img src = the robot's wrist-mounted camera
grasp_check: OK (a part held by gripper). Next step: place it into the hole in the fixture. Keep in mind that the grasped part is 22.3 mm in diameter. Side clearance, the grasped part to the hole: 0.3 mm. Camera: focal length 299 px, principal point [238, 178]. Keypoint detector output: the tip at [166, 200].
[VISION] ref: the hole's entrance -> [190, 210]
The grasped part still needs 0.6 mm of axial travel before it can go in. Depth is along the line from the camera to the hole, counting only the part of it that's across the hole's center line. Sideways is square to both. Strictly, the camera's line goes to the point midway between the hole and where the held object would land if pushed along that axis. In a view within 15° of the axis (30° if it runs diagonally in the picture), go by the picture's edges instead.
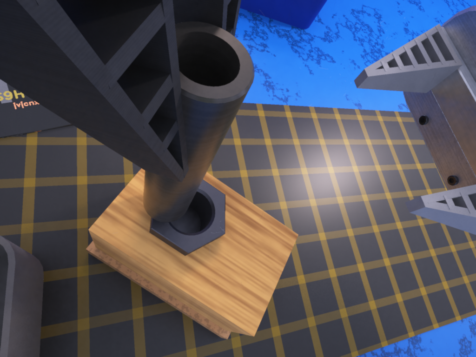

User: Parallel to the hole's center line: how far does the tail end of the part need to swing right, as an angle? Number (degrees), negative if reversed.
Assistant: 2

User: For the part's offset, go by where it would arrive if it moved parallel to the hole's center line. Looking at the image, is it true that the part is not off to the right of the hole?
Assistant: Yes

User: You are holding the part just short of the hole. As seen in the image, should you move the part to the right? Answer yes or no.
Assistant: Yes
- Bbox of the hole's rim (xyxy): [167, 189, 212, 232]
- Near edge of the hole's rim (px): [180, 230]
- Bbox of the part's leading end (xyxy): [143, 179, 188, 222]
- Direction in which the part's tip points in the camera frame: [-0.30, 0.38, 0.87]
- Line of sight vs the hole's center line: 20 degrees
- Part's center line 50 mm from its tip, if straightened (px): [185, 156]
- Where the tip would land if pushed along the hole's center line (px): [166, 200]
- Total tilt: 2 degrees
